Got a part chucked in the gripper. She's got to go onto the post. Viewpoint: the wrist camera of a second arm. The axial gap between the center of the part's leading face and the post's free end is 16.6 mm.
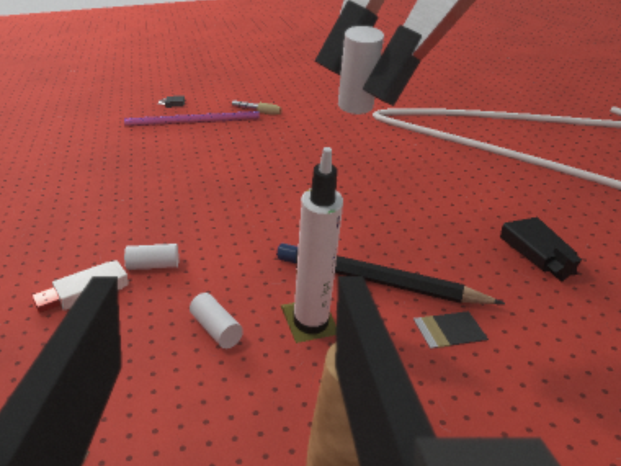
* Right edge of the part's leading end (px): (373, 106)
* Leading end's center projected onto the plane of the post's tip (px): (351, 140)

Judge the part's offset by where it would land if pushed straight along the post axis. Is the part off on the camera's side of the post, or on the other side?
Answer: the other side

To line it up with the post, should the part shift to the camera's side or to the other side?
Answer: the camera's side

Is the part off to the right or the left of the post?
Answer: It's off to the right.

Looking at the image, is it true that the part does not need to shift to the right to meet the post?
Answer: Yes
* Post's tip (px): (327, 149)
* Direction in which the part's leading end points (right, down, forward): [0.00, 0.79, 0.62]
